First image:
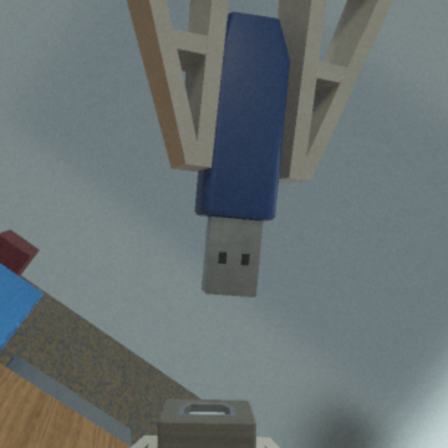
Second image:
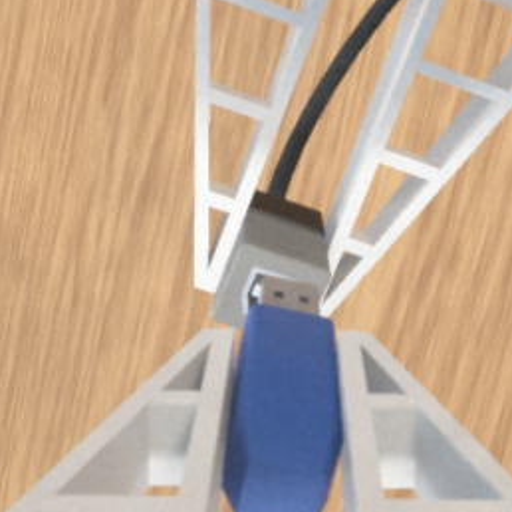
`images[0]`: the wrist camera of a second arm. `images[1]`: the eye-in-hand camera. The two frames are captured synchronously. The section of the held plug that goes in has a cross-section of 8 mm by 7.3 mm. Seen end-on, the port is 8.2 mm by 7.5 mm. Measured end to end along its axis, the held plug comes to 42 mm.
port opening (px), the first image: [207, 409]
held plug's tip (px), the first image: [226, 293]
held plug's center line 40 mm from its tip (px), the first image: [249, 35]
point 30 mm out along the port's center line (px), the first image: [209, 244]
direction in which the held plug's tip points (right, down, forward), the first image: [-0.09, 0.99, 0.07]
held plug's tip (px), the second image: [285, 301]
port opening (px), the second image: [271, 297]
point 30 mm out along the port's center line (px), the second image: [273, 413]
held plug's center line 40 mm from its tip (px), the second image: [281, 487]
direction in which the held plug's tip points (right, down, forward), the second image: [-0.02, -0.22, 0.98]
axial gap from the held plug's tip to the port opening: 22 mm
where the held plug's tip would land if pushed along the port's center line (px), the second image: [282, 231]
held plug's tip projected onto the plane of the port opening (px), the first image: [224, 428]

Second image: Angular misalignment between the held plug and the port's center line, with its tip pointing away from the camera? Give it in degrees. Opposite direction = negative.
+6

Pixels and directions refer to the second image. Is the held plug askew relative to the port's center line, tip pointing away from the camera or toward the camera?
away

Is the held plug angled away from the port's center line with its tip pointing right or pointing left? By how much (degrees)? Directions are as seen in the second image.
right, 2°

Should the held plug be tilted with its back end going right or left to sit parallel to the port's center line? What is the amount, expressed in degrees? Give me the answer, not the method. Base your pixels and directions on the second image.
right, 2°

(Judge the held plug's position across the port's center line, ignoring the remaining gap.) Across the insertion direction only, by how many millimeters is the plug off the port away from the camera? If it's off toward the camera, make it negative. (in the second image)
-13 mm

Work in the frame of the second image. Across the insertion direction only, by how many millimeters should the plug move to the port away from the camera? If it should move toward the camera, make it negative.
+13 mm

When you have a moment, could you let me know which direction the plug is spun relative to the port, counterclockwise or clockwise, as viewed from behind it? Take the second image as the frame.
Counterclockwise

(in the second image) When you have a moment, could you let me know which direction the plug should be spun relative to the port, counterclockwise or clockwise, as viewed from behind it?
Clockwise
